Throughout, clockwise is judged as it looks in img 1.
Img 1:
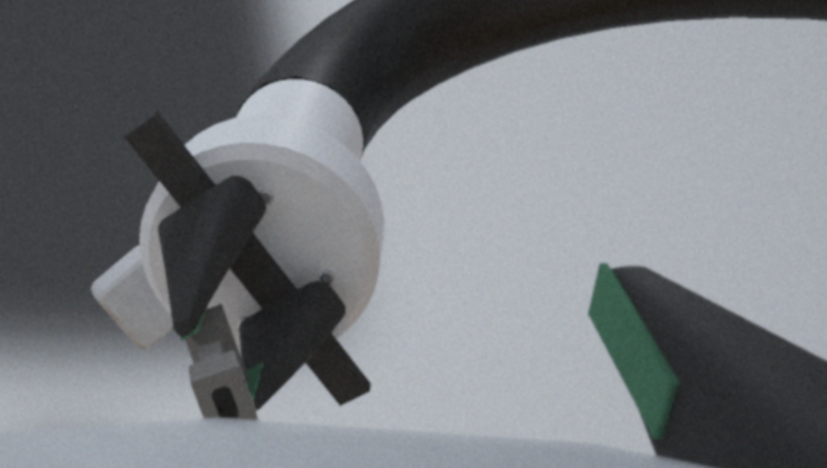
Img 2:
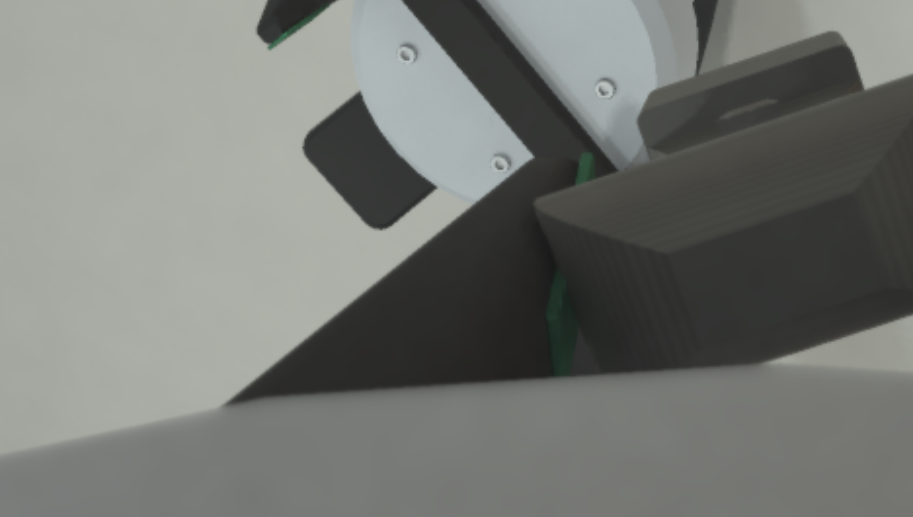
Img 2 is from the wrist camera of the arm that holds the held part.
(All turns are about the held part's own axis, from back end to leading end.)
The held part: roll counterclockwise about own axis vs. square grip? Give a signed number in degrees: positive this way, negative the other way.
-18

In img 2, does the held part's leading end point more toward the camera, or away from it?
away
